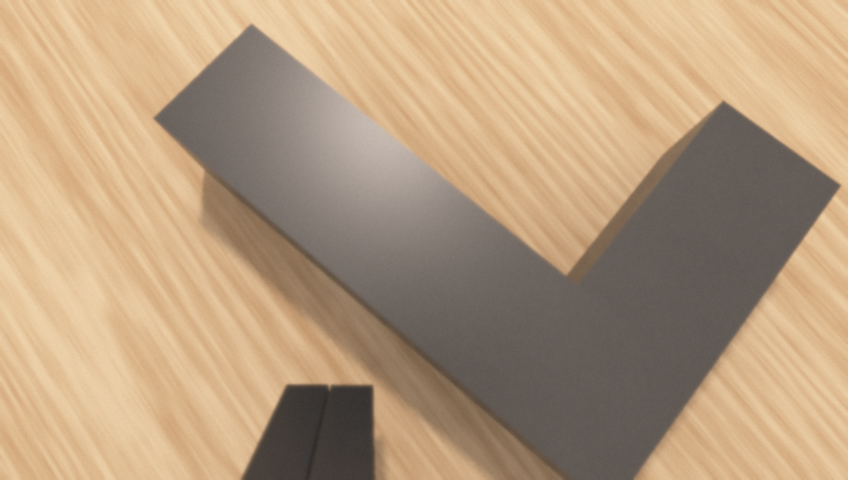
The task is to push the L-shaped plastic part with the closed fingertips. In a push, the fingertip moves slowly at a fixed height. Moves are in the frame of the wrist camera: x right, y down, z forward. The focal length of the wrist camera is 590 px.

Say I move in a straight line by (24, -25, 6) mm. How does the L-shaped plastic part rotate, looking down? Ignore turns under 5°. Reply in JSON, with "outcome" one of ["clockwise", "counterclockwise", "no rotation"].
{"outcome": "no rotation"}

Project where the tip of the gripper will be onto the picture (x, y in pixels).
(482, 269)

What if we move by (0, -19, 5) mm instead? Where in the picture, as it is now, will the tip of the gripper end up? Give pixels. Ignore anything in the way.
(337, 311)
